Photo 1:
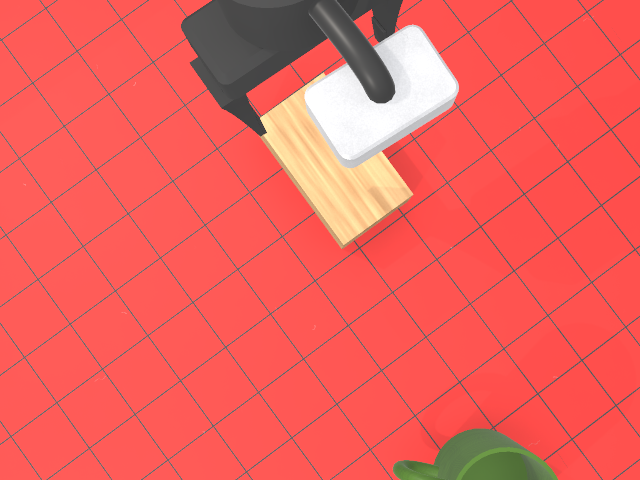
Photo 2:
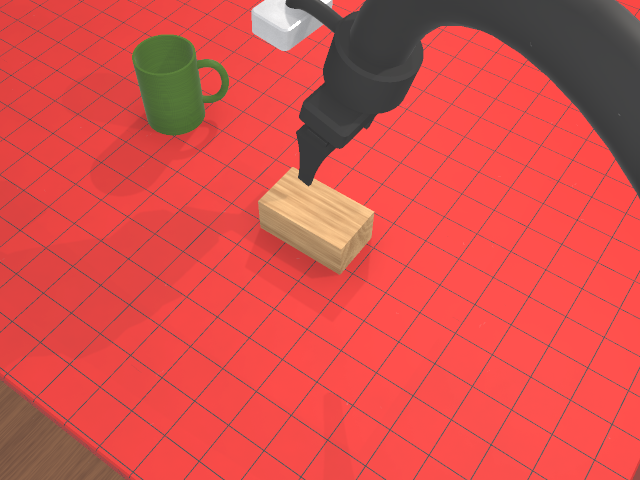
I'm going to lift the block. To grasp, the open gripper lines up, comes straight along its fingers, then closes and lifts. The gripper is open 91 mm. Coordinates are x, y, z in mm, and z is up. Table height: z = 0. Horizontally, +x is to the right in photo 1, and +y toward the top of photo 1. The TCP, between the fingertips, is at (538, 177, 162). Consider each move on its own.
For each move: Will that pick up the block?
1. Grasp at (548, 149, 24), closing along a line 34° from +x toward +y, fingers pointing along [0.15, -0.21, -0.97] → Yes.
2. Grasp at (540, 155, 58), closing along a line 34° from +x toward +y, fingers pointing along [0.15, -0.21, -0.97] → No.
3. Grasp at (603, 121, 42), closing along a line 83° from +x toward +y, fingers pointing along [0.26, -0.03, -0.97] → No.
